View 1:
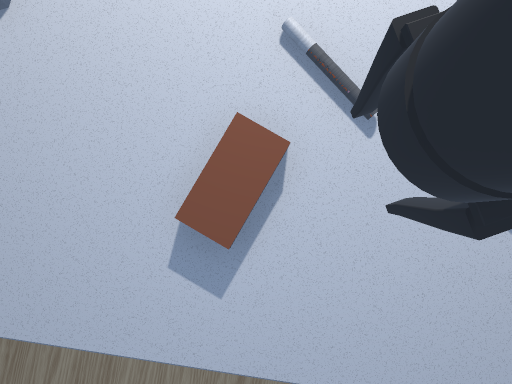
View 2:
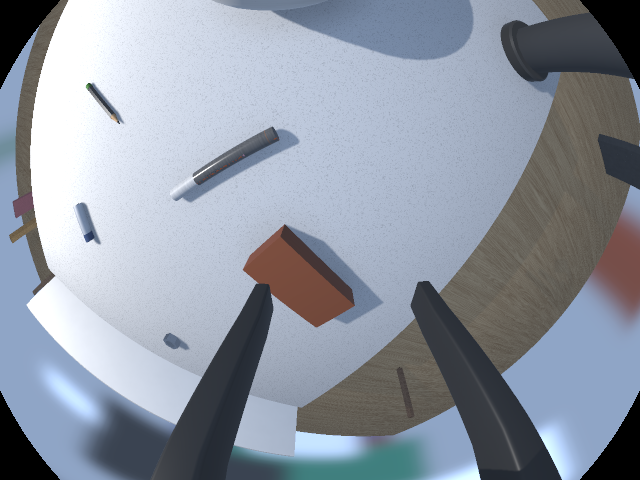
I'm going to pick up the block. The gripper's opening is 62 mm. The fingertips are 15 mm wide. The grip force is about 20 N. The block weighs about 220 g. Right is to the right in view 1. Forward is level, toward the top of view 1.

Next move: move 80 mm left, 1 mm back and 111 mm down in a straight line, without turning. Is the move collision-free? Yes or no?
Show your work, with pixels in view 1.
Path of the gripper's tip: (379, 158) to (259, 178)
Height above the table: 156 mm to 45 mm
Nothing is in the way.
Answer: Yes
